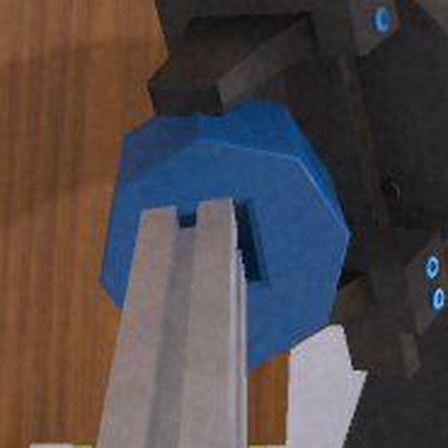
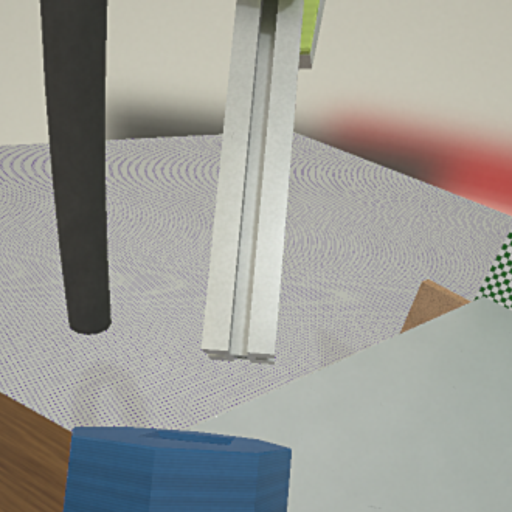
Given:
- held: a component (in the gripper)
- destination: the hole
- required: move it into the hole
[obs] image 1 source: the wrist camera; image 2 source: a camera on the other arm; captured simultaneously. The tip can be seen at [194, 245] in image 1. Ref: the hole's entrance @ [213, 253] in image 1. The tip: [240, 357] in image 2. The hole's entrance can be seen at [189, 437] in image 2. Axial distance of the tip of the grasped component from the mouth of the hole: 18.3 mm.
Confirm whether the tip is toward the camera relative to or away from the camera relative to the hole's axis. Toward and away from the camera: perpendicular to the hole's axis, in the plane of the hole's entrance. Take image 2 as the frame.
Away
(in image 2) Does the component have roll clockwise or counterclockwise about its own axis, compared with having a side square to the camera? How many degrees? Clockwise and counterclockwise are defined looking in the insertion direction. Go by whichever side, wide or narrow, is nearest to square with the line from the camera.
Clockwise, 4.8°
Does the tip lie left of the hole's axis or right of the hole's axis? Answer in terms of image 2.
Right
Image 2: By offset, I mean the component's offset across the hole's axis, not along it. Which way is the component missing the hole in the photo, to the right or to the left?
It's missing it to the right.
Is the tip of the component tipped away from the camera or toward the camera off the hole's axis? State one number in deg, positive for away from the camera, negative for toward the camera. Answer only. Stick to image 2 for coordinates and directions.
-2.5
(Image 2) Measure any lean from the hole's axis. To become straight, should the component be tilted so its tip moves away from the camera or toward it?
It should be tilted so its tip moves away from the camera.
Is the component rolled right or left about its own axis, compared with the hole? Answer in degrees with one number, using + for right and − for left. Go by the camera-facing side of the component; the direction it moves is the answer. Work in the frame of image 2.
-1.8
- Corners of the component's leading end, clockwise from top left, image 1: [142, 210], [231, 197], [245, 279], [157, 292]
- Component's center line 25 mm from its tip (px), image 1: [189, 306]
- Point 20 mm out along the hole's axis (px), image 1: [216, 296]
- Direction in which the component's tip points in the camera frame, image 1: [-0.02, -0.36, 0.93]
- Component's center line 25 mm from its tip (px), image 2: [250, 248]
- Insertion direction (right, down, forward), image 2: [-0.09, 0.99, -0.07]
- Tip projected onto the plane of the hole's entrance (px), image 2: [232, 440]
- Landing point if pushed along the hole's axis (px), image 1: [193, 209]
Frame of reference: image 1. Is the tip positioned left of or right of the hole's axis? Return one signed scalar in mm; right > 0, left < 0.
-3.2
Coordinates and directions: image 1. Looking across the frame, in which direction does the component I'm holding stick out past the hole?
To the left.
